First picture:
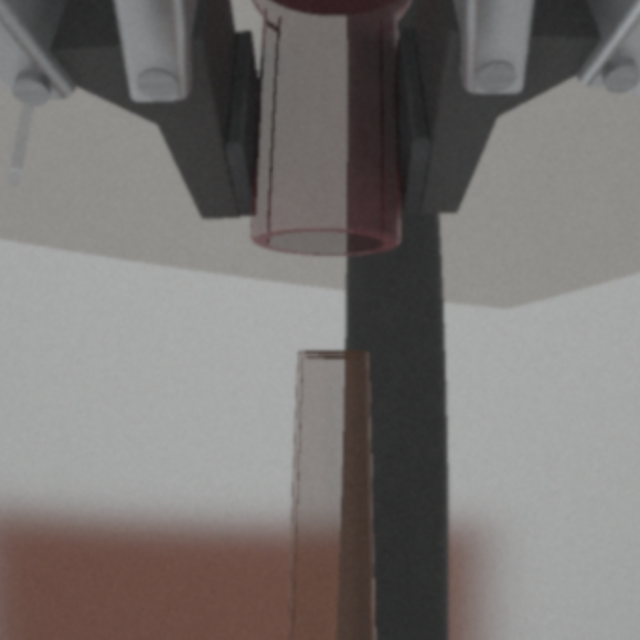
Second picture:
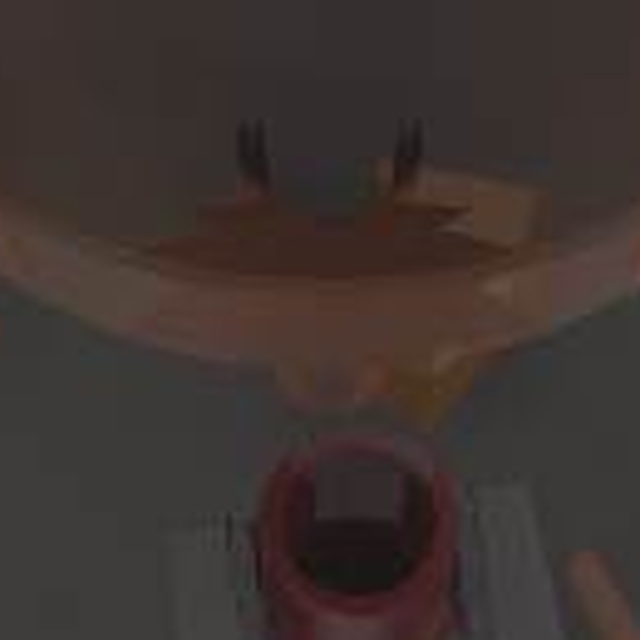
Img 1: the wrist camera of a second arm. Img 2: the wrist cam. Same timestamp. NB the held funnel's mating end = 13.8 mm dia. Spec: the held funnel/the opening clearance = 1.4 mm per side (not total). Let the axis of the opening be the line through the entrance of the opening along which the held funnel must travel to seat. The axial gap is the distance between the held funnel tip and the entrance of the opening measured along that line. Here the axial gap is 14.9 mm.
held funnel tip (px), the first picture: (332,352)
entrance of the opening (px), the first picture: (325,243)
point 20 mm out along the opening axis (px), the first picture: (322,385)
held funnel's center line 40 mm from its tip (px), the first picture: (331,601)
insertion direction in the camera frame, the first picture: [0.02, -0.96, 0.27]
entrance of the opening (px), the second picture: (358,520)
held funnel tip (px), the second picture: (330,362)
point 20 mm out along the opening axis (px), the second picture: (361,461)
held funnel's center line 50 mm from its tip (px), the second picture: (329,139)
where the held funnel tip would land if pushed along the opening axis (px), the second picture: (330,412)
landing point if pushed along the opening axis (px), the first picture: (334,258)

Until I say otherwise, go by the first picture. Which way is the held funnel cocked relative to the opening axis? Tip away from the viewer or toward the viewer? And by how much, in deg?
away, 2.1°

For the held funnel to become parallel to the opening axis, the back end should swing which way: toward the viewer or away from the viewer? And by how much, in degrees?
away, 2.1°

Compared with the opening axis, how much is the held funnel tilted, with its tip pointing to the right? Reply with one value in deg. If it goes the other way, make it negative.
-0.5

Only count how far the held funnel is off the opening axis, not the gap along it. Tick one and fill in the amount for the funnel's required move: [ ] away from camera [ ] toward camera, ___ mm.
Toward camera, 12 mm

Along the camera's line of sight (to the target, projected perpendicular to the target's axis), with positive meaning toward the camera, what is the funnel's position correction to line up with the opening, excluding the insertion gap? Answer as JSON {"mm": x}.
{"mm": 12}

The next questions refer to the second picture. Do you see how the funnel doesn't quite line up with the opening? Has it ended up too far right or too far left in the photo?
It's ended up too far left.

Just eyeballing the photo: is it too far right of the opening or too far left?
It's too far left.
